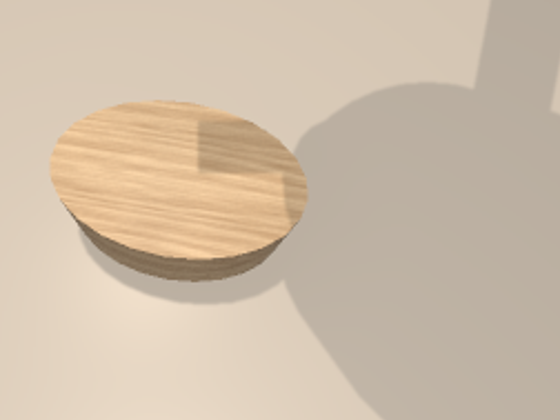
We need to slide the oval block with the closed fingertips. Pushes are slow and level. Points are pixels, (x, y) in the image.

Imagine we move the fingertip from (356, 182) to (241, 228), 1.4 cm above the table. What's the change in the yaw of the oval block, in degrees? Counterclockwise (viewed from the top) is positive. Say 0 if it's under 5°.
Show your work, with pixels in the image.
In the image, it goes mostly left.
The center of mass is at (178, 200). Projected to the push's height, it's at (178, 206).
The push's line passes below the center of mass.
Pushing left, below the center of mass, turns it clockwise.
Answer: -22
